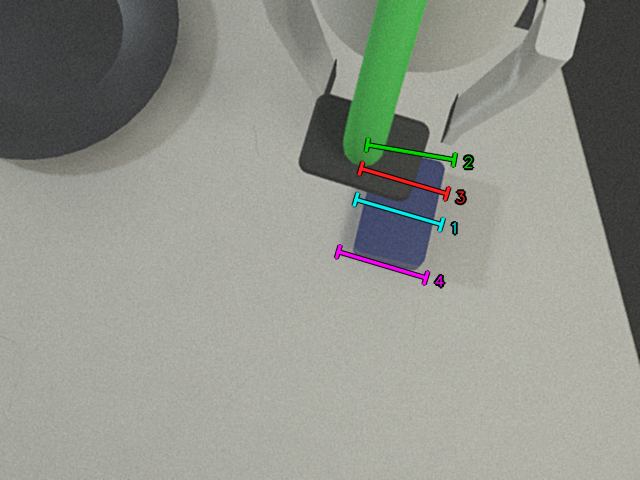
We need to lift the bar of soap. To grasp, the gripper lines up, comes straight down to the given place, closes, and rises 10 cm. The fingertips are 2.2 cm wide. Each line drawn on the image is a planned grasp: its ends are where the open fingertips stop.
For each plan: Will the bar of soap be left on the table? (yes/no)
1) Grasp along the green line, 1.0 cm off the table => yes
